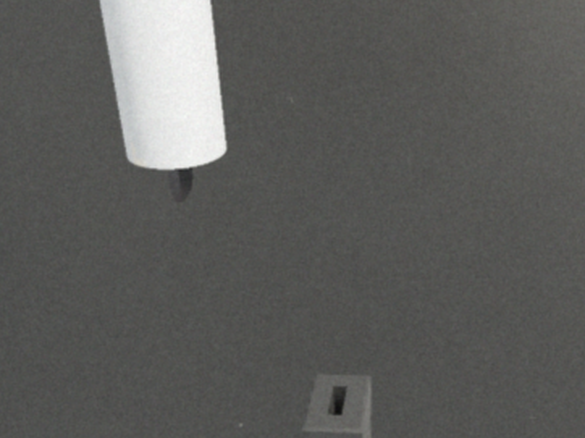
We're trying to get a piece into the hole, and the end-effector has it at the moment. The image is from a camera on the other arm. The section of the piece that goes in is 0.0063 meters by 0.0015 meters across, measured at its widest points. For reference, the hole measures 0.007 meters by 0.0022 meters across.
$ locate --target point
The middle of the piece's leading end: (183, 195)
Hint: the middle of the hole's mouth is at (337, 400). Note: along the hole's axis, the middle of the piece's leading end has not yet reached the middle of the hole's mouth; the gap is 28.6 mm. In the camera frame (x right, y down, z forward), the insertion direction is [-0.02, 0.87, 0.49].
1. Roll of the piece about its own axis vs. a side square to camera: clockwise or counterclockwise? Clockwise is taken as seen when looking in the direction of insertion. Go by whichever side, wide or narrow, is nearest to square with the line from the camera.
Clockwise
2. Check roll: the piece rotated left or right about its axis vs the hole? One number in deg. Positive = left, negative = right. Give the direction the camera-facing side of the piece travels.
-1.8
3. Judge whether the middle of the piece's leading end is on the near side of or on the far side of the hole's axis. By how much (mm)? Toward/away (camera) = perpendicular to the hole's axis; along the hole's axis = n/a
Far side, 14.7 mm
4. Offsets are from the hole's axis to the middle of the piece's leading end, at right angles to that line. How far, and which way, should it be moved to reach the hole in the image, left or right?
19.4 mm right
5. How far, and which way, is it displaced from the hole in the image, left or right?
19.4 mm left
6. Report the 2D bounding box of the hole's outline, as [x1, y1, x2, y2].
[327, 385, 347, 415]
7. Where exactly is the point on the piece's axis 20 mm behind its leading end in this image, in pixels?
(163, 53)
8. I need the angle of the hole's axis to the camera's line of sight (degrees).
52.0 degrees
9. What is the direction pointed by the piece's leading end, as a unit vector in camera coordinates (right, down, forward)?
[-0.02, 0.87, 0.49]
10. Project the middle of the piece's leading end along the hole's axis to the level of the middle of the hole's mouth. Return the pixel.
(206, 359)
